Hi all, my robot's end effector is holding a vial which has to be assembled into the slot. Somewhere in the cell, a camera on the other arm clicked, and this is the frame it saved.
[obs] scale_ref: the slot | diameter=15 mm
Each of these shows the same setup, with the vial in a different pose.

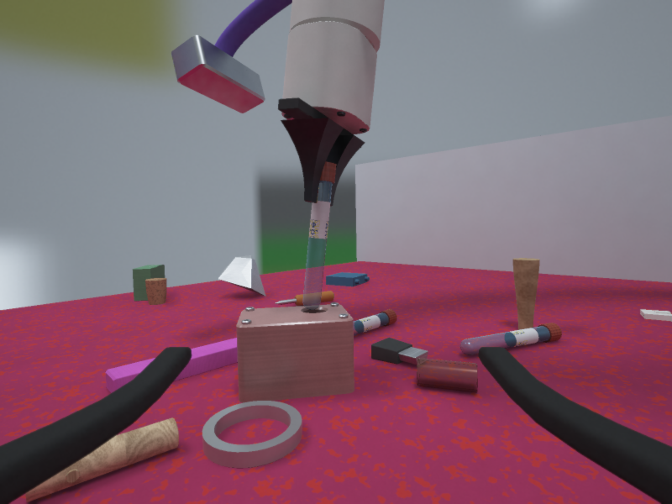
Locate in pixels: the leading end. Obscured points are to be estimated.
(310, 309)
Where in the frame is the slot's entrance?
(314, 309)
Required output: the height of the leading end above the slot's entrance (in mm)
0 mm

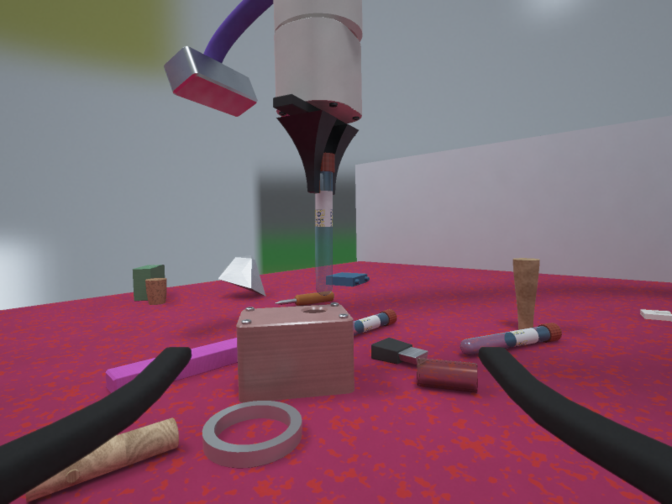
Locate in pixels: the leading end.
(324, 295)
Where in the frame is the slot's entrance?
(314, 309)
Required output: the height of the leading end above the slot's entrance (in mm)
7 mm

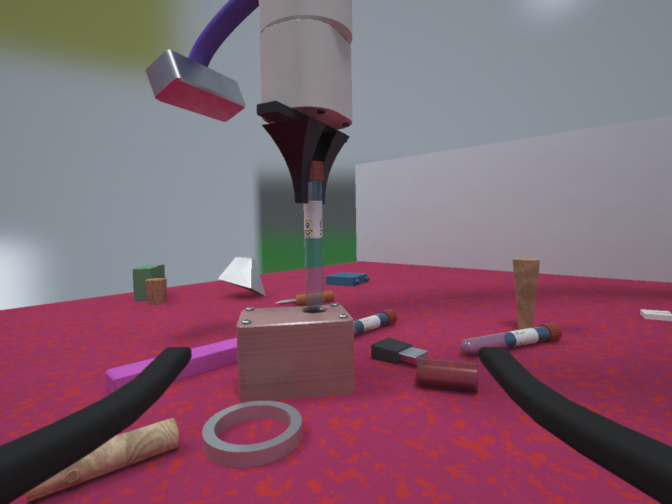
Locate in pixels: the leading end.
(314, 309)
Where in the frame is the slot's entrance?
(314, 309)
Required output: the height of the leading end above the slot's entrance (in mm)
0 mm

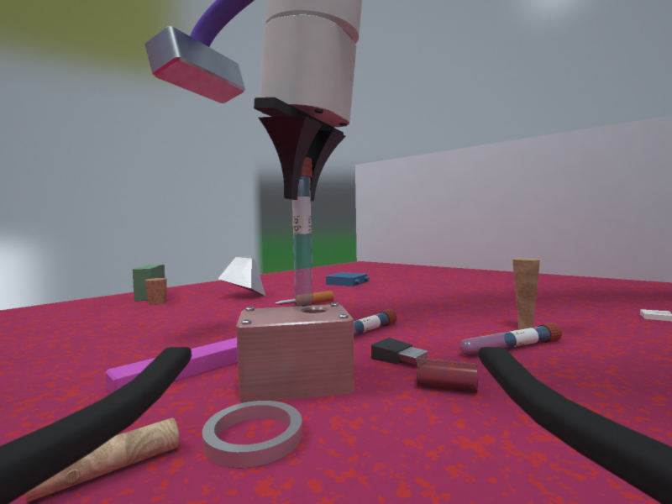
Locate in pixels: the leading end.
(304, 306)
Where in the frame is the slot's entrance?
(314, 309)
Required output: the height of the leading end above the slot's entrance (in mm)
3 mm

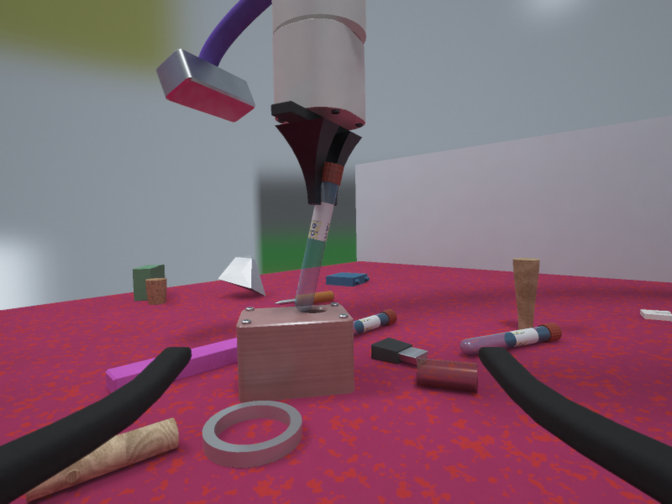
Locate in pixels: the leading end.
(301, 311)
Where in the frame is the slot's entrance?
(314, 309)
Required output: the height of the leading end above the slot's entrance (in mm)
0 mm

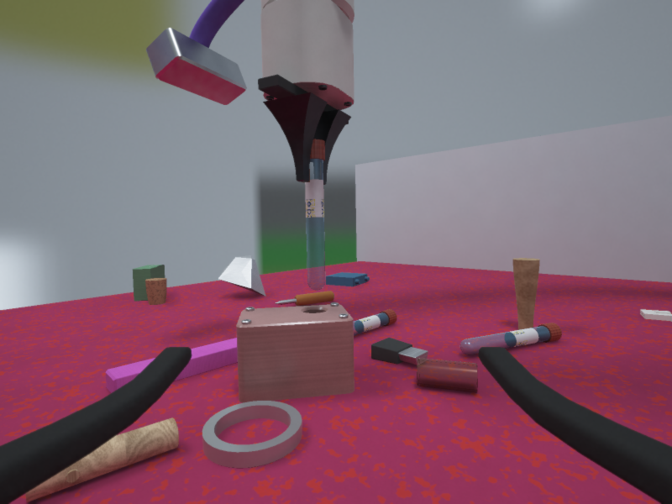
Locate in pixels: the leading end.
(316, 290)
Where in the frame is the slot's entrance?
(314, 309)
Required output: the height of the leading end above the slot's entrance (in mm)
13 mm

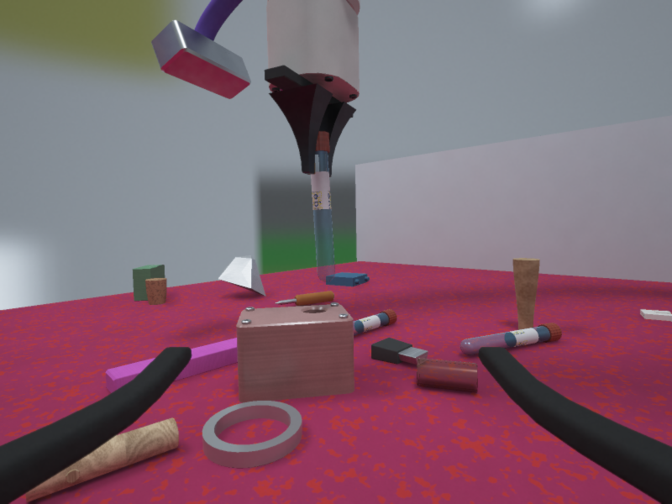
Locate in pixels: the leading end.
(326, 281)
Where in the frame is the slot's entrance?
(314, 309)
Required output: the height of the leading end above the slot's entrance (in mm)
18 mm

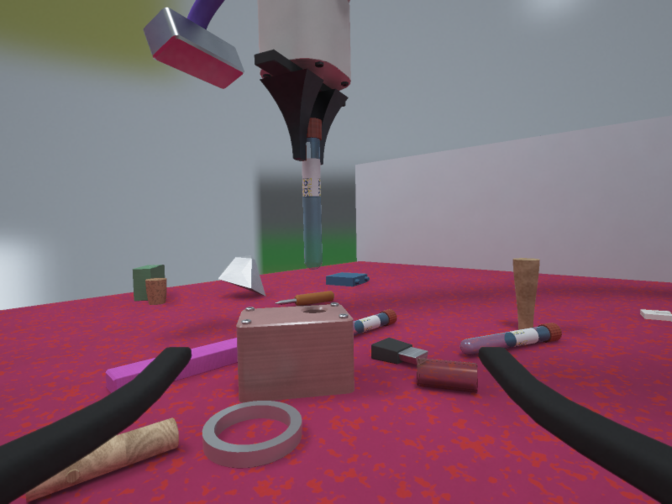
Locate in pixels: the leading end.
(313, 269)
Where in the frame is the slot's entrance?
(314, 309)
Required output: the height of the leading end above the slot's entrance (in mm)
26 mm
